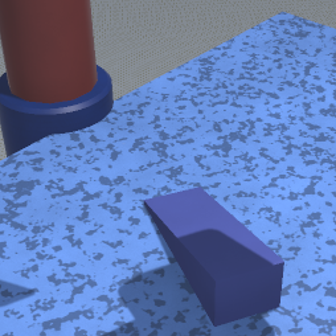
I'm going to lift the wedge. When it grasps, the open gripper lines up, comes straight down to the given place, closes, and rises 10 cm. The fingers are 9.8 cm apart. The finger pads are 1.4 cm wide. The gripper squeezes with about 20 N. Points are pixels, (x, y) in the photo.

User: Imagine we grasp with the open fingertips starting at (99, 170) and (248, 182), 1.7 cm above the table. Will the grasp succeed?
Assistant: No
